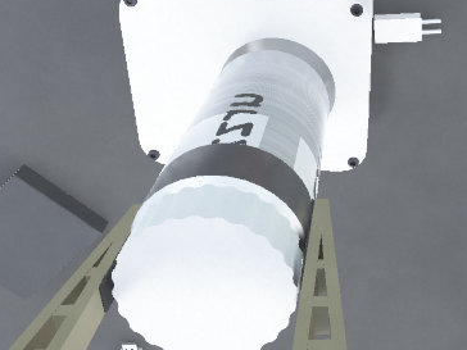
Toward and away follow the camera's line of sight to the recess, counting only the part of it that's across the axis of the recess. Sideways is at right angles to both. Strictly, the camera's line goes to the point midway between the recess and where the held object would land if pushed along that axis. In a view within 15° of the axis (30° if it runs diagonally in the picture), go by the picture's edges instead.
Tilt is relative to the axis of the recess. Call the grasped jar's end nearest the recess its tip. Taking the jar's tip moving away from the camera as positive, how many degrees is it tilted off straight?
5.1°
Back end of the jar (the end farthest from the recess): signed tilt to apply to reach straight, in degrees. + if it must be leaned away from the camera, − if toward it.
5.1°
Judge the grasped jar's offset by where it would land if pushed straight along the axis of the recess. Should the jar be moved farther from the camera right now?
Yes
